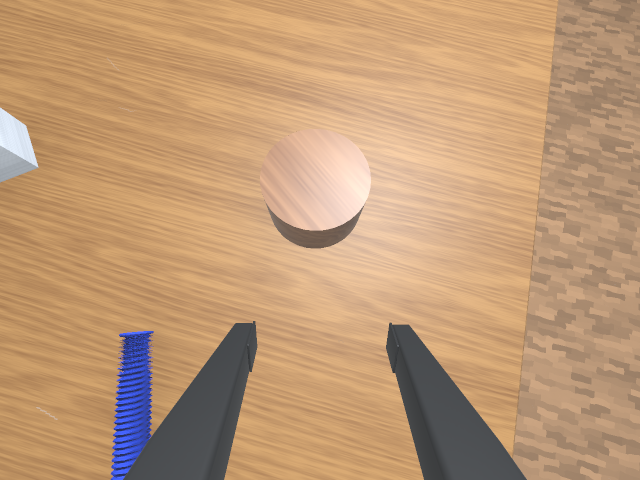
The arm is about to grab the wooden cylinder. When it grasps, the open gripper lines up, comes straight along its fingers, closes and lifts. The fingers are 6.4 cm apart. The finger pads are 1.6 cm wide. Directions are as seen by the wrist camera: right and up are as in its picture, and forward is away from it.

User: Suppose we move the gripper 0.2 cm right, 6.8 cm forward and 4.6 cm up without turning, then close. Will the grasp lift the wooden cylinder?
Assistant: No.

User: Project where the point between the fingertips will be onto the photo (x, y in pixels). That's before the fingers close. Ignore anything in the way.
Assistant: (324, 240)

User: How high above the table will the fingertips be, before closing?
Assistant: 1.2 cm

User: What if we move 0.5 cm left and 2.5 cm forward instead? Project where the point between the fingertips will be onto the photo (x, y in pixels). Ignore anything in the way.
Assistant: (313, 321)

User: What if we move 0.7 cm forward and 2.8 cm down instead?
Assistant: (322, 385)

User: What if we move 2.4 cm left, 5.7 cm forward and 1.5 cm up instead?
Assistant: (285, 286)

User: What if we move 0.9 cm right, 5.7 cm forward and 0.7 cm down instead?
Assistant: (334, 319)

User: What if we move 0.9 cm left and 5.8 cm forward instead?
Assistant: (308, 308)

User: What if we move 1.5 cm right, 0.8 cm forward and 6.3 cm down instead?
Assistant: (351, 453)

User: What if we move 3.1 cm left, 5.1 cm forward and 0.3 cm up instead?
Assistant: (273, 306)

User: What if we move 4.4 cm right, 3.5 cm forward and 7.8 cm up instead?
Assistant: (395, 186)
